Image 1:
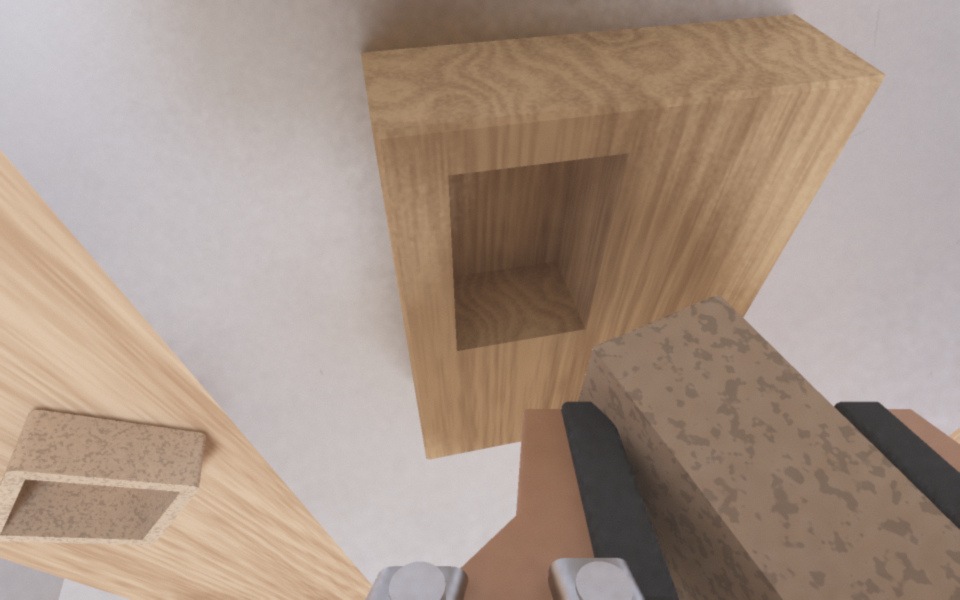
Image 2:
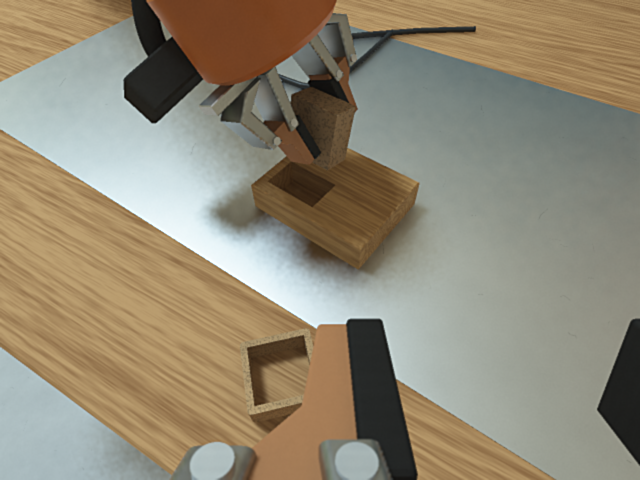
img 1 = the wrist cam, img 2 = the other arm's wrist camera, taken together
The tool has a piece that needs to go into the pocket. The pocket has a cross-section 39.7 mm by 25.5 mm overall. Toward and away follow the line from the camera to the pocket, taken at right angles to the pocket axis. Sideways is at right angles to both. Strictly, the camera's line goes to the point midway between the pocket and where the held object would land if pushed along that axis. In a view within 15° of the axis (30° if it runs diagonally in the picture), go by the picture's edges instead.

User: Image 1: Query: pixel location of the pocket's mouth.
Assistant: (530, 267)

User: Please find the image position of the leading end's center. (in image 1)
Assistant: (628, 389)

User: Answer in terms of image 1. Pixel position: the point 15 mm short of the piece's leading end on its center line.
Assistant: (696, 478)

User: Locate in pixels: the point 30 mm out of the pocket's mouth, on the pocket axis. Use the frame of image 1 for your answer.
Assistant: (593, 430)

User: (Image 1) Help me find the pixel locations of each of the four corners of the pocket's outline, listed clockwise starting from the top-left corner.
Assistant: (448, 175), (628, 153), (585, 329), (456, 351)

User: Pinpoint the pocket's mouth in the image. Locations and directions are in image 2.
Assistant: (301, 183)

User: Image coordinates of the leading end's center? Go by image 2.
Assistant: (315, 154)

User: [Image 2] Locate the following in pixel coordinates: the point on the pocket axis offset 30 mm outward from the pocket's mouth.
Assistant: (298, 149)

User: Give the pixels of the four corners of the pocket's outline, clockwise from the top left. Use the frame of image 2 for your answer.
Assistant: (267, 181), (291, 161), (335, 185), (312, 207)

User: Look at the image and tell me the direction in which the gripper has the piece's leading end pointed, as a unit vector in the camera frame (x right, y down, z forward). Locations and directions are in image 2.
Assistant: [-0.14, 0.73, 0.67]

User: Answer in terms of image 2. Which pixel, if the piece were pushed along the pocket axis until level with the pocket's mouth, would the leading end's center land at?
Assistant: (316, 179)

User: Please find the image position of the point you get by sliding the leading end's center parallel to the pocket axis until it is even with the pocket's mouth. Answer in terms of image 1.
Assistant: (579, 282)

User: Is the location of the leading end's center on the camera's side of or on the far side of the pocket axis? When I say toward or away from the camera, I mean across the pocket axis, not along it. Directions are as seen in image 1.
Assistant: far side

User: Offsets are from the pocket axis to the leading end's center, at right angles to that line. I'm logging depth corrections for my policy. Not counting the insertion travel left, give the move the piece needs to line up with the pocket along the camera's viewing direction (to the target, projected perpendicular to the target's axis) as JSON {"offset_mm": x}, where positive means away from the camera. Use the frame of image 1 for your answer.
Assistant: {"offset_mm": -8.8}

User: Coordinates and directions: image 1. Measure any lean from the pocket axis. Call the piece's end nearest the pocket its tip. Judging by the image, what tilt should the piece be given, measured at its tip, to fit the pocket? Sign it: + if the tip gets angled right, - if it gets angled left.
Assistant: 12°

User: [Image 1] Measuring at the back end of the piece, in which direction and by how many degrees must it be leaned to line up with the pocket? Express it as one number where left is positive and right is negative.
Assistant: +12°

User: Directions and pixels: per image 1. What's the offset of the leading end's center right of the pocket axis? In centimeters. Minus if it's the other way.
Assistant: 0.66

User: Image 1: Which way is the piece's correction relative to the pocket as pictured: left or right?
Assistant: Left

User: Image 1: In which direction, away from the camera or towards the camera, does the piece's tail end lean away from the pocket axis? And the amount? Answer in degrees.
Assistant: 6 deg away

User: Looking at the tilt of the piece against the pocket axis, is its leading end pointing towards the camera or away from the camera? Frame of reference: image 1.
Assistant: towards
